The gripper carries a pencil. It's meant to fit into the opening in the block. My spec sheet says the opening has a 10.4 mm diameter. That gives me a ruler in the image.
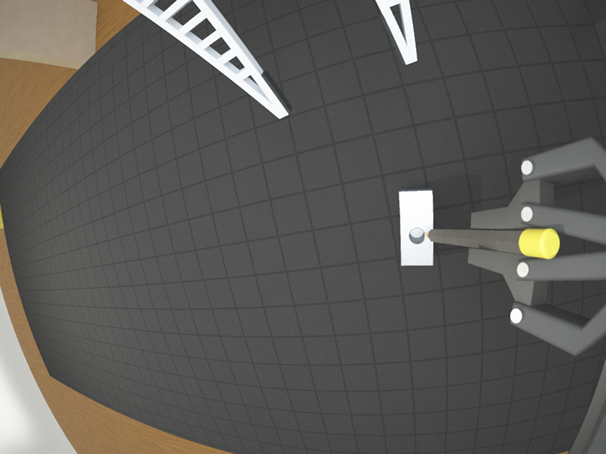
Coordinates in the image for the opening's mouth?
[417, 236]
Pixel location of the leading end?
[423, 234]
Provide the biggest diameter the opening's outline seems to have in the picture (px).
16
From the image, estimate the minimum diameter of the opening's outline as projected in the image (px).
15
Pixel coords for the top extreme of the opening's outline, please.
[417, 228]
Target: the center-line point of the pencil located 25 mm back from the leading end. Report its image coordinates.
[436, 235]
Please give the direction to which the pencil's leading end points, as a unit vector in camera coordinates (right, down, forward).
[0.08, 0.00, 1.00]
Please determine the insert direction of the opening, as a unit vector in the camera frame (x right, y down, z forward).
[0.35, -0.16, 0.92]
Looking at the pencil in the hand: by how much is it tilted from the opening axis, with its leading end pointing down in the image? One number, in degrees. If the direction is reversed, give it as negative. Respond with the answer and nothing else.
+10.0
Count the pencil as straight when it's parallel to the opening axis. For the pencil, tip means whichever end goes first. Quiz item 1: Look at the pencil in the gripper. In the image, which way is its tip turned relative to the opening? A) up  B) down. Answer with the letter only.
B
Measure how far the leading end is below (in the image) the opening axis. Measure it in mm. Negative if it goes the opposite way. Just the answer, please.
-1.3
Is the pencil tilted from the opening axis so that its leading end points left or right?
Left
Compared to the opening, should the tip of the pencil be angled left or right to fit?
Right.
